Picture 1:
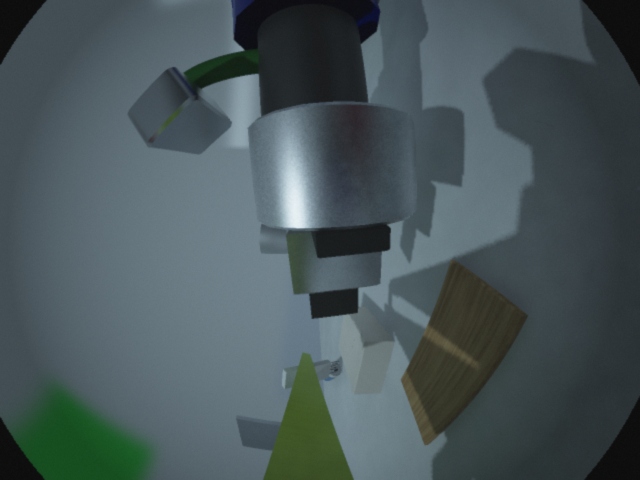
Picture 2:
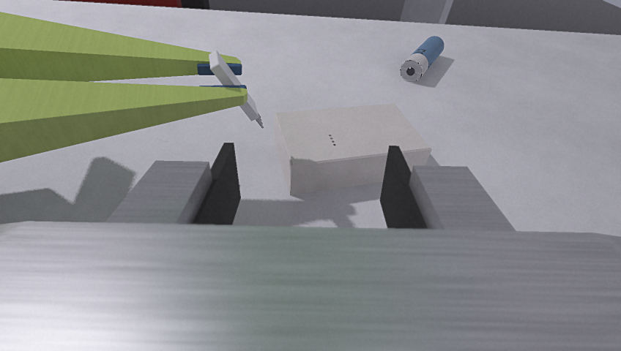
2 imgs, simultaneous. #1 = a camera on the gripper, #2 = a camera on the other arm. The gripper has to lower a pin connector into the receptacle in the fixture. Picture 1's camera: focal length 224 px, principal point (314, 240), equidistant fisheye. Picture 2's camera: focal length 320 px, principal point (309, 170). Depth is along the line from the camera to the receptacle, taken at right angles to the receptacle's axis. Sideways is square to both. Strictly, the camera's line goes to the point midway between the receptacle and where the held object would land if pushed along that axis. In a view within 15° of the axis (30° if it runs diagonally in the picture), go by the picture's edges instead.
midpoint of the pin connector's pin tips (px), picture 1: (337, 366)
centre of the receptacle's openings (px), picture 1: (353, 344)
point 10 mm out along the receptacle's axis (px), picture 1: (339, 344)
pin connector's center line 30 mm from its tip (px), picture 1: (290, 377)
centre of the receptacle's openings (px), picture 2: (332, 139)
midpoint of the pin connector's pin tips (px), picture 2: (261, 122)
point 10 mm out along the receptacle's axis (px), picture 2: (335, 123)
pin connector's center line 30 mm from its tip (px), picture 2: (220, 67)
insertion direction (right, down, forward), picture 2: [-0.08, 0.72, 0.69]
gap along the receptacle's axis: 17.1 mm
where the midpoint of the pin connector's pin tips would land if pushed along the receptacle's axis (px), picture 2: (262, 152)
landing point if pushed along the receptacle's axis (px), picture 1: (366, 366)

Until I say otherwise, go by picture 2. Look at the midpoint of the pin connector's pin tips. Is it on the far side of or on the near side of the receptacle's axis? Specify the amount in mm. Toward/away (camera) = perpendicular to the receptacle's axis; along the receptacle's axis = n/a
near side, 13.6 mm

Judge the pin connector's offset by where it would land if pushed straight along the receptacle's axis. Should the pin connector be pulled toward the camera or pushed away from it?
pushed

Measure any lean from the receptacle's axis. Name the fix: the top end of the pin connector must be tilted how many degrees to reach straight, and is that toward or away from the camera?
9.7 degrees away from the camera

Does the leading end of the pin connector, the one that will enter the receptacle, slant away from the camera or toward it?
away

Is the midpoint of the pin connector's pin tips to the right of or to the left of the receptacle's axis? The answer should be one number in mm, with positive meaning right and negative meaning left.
-33.9

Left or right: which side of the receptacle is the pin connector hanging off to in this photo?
left

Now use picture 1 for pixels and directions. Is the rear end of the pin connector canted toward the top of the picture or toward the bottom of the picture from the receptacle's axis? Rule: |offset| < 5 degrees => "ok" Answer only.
down

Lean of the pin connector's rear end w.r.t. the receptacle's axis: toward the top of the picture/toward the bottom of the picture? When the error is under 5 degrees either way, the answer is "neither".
down
